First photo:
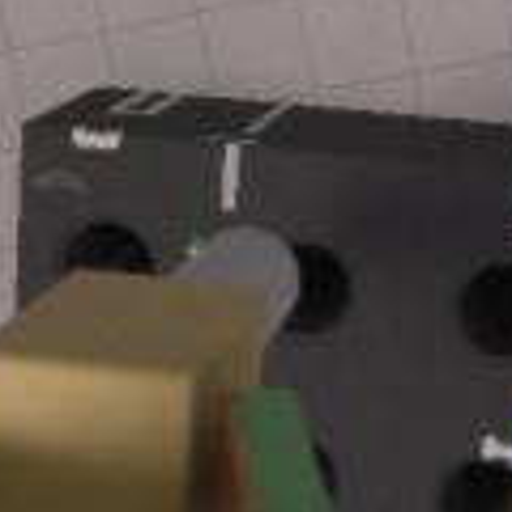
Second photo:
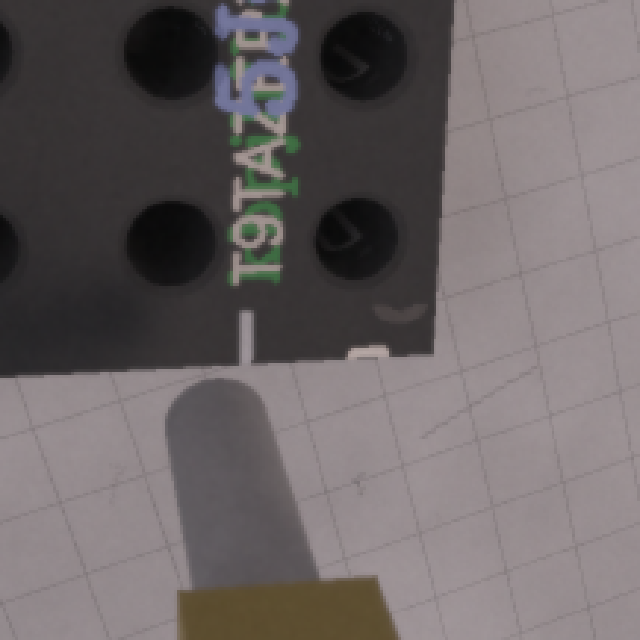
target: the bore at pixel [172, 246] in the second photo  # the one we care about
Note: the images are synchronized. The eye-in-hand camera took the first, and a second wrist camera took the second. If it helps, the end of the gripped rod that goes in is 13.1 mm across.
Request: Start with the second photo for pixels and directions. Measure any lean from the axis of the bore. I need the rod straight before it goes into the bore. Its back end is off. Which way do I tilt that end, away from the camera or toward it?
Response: Toward the camera.
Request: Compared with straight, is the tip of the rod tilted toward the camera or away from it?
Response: The tip is tilted 2° toward the camera.
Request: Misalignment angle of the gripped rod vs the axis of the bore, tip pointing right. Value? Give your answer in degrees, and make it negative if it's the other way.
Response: 4
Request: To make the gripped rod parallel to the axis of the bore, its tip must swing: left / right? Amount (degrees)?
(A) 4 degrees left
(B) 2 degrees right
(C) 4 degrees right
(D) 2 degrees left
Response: A
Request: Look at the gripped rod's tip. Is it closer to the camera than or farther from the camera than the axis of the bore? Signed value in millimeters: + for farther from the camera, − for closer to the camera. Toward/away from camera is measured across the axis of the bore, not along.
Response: 10
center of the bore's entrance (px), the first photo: (302, 290)
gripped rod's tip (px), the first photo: (245, 280)
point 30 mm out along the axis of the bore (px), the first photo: (260, 342)
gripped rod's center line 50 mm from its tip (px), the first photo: (170, 366)
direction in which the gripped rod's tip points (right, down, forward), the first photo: [0.17, -0.20, 0.96]
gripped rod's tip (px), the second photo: (217, 424)
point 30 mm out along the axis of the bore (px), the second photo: (202, 311)
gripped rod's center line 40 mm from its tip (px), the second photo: (258, 595)
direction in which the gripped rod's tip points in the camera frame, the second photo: [-0.27, -0.38, 0.88]
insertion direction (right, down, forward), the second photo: [-0.33, -0.33, 0.89]
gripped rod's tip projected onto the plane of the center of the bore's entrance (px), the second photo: (172, 316)
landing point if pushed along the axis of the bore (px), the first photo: (307, 214)
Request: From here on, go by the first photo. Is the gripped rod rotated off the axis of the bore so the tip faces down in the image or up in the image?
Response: down
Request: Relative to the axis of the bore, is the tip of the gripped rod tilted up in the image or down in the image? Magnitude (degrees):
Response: down, 3 degrees
